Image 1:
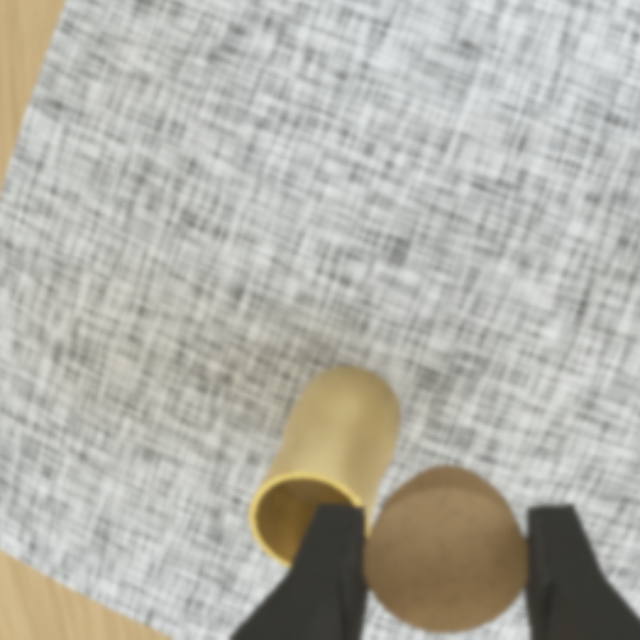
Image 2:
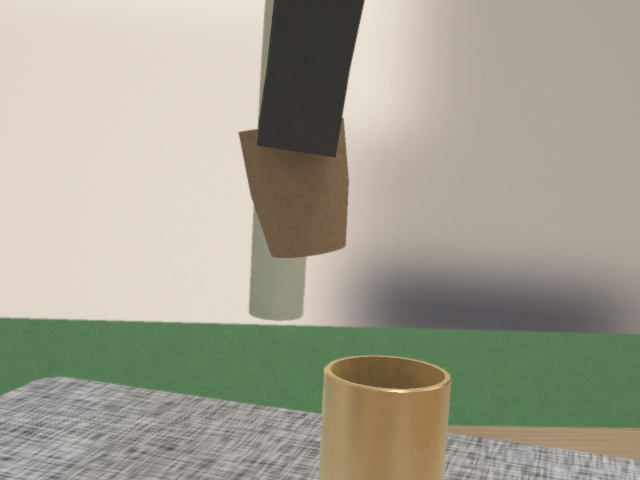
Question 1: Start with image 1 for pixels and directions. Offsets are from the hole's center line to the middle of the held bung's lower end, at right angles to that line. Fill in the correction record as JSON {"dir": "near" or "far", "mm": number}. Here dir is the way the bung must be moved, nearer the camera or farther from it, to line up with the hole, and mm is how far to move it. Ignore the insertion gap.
{"dir": "far", "mm": 28}

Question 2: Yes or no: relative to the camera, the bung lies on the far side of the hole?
No

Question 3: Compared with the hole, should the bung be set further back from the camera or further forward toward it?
Further back

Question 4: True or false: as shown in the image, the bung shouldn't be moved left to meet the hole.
False

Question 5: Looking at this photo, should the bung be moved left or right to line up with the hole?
It should be moved left.

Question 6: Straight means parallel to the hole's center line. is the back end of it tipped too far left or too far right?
left

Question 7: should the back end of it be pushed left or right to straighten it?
right

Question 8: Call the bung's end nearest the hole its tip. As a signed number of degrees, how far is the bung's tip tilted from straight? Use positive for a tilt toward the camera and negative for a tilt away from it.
-10.5°

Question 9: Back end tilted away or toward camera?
toward

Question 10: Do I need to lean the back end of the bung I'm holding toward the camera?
No.
